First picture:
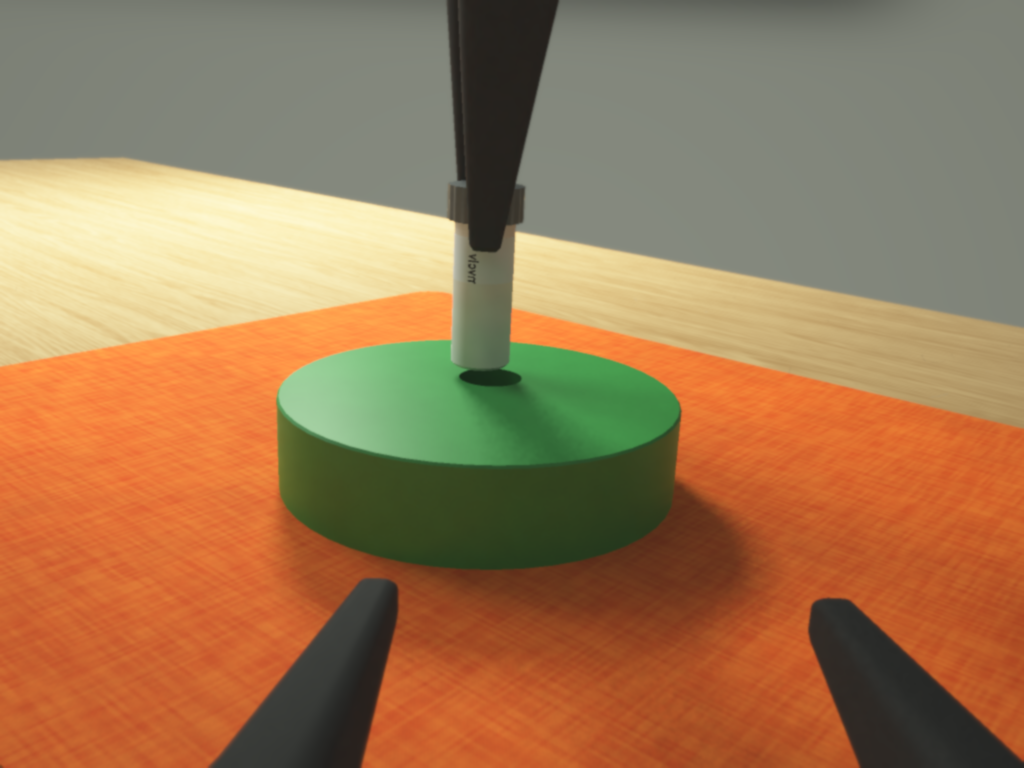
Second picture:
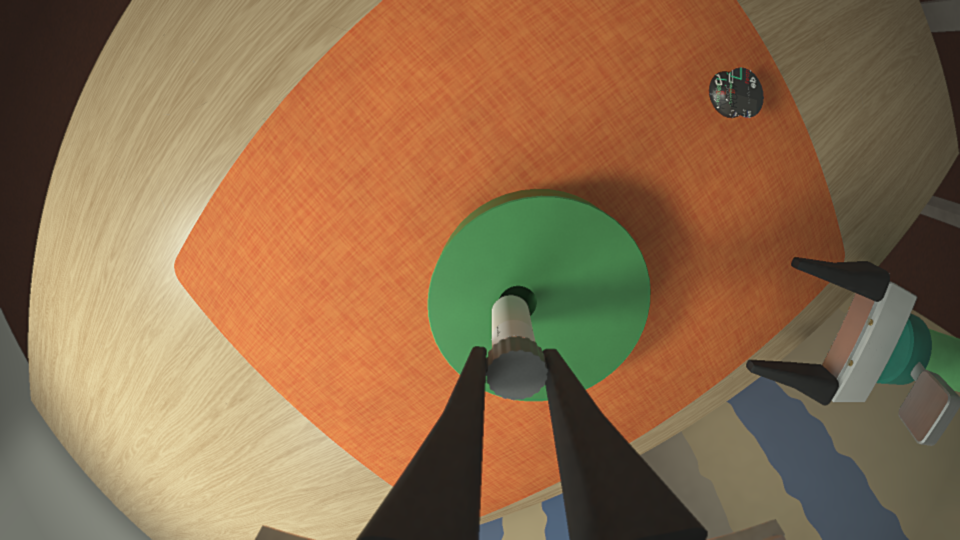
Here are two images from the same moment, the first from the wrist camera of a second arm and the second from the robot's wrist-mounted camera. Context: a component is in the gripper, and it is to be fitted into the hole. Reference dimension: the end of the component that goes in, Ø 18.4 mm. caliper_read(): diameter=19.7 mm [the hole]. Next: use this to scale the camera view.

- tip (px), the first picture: (480, 362)
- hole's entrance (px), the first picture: (490, 377)
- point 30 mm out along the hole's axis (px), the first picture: (494, 282)
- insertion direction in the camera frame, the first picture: [-0.05, 0.95, 0.30]
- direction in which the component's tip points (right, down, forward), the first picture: [-0.05, 0.95, 0.31]
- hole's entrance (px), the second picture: (517, 303)
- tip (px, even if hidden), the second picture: (510, 311)
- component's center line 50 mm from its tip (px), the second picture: (516, 368)
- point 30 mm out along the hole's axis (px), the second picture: (521, 332)
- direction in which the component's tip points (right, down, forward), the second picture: [0.03, -0.33, 0.94]
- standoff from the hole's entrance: 3.5 mm
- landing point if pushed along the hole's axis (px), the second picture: (509, 308)
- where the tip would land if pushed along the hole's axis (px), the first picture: (479, 373)
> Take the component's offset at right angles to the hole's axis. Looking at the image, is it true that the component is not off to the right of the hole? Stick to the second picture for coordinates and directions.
Yes
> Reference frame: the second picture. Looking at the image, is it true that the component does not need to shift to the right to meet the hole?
No
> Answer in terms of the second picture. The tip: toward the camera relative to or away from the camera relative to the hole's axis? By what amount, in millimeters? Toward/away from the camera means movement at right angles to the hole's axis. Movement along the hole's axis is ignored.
away, 2.3 mm
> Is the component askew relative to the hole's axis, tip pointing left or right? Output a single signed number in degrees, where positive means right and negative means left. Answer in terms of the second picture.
0
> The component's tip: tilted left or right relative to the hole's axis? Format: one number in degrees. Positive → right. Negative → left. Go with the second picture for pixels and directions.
0
